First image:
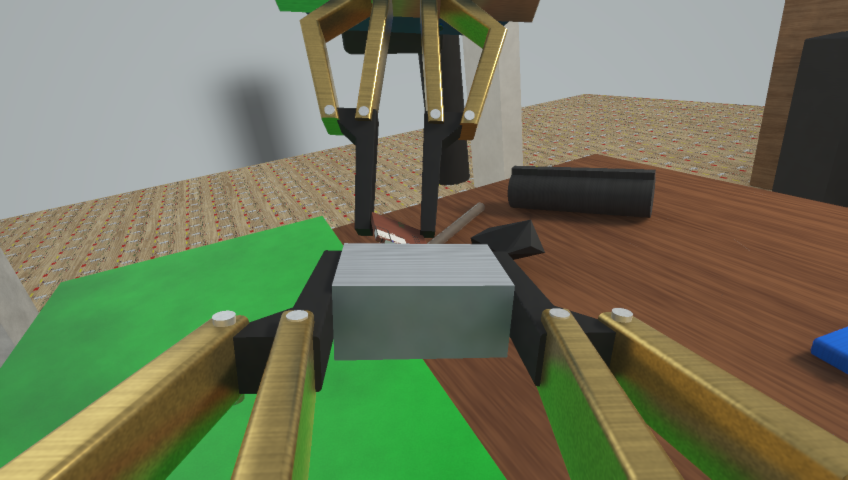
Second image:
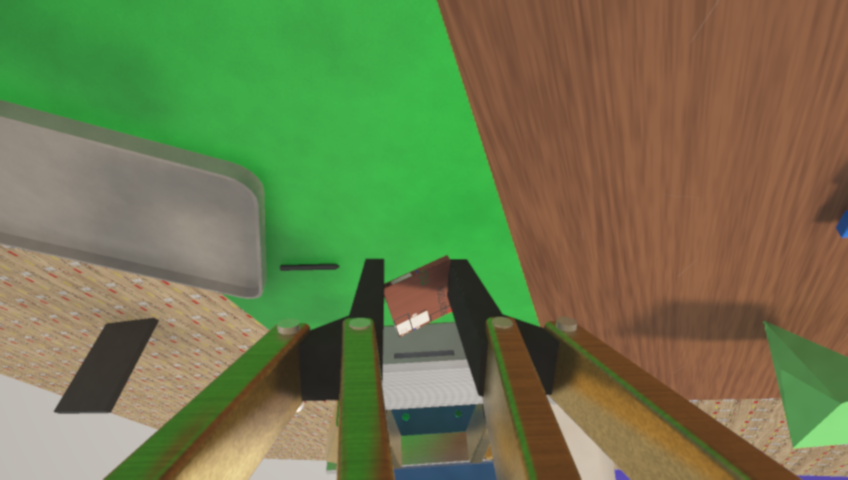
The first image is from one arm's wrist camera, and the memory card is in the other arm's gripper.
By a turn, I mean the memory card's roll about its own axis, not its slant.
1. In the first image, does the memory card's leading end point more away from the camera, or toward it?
toward
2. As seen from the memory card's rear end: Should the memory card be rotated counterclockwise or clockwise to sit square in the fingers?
clockwise
